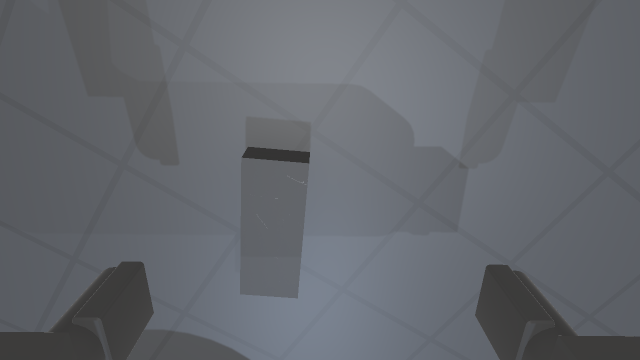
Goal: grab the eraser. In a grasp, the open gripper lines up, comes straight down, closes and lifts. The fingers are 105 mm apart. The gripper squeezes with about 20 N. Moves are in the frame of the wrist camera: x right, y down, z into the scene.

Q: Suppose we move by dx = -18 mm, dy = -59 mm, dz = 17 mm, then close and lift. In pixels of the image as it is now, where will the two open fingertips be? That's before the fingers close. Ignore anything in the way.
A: (120, 112) and (409, 116)

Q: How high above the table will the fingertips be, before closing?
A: 4 mm

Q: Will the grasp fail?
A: Yes.

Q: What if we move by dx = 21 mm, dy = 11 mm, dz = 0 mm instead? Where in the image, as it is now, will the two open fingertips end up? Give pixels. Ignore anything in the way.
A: (216, 321) and (545, 323)
